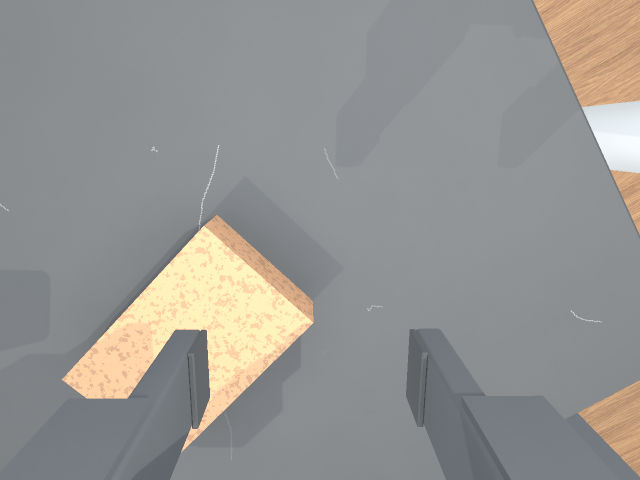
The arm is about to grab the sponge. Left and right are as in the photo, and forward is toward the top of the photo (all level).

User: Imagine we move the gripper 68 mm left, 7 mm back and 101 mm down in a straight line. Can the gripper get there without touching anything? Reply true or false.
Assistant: false
